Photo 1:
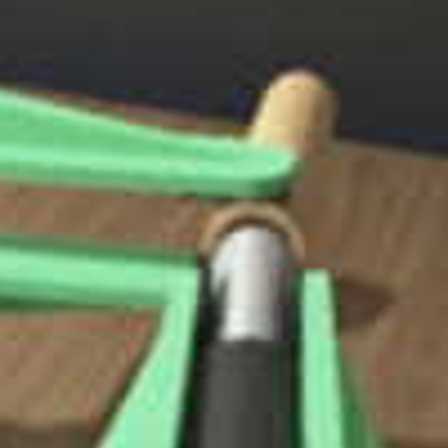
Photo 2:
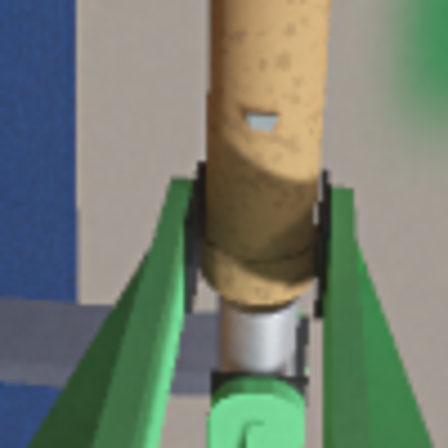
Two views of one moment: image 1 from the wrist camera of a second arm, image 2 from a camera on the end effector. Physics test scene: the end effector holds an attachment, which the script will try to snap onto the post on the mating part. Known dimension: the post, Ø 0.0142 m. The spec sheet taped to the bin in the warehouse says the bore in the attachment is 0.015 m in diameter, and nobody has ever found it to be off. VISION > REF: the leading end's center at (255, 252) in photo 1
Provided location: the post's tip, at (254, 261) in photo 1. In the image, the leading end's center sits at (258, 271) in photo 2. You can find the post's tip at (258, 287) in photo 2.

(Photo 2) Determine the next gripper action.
Swing the attachment's rear end 7 degrees toward the camera, pivoting on its leading end. Then slide it straight on.
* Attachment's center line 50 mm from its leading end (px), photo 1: (287, 149)
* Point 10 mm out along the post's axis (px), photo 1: (256, 235)
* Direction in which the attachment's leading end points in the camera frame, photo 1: [-0.14, 0.34, -0.93]
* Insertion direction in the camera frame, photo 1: [-0.02, 0.35, -0.94]
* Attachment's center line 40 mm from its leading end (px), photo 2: (267, 58)
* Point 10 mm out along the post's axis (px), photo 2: (260, 244)
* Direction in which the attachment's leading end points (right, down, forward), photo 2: [-0.04, 0.94, 0.35]
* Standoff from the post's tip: 4.0 mm
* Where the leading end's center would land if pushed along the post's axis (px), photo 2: (257, 287)
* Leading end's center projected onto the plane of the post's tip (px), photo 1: (254, 262)
